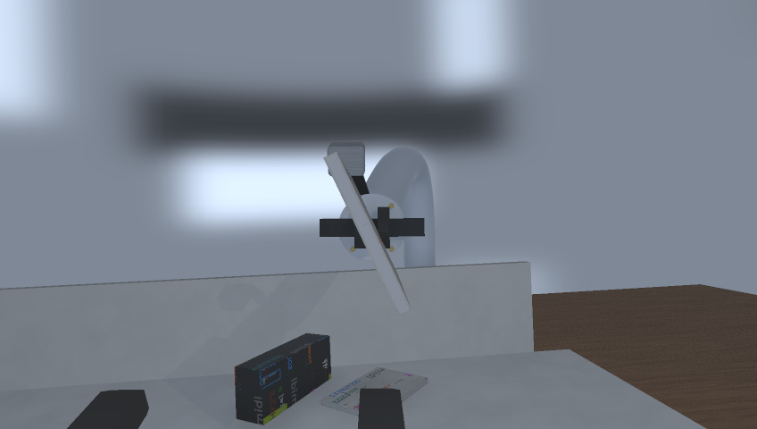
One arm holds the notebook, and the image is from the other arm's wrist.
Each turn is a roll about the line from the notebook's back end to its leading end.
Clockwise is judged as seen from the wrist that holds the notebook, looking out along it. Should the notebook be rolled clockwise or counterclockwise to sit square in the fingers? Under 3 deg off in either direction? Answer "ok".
counterclockwise
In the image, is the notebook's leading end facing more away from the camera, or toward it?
toward
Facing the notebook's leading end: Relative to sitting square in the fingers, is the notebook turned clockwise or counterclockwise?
counterclockwise
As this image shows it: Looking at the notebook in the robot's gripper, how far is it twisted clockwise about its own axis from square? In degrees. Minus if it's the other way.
-25
